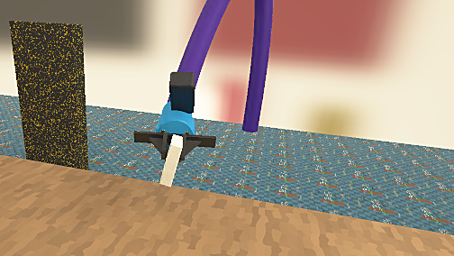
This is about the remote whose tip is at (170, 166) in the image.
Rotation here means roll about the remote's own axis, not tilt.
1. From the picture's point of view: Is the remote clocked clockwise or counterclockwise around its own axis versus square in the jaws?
Clockwise

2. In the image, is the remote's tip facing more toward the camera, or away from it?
Toward
